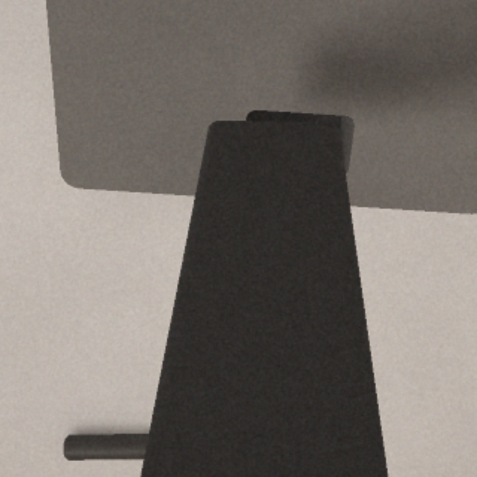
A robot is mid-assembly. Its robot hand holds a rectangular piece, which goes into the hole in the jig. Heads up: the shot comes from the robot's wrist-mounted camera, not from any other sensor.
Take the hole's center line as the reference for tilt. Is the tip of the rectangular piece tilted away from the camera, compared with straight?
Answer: No

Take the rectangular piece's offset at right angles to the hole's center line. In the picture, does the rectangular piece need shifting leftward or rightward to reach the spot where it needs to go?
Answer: It needs shifting rightward.

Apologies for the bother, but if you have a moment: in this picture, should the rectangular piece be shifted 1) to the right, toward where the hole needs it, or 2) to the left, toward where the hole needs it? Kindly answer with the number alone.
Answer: 1

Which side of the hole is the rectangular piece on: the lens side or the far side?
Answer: the lens side

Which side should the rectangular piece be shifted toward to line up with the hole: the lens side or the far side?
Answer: the far side

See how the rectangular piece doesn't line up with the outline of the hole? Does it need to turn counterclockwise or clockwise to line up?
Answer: clockwise

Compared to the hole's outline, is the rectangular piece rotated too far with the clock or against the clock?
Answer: against
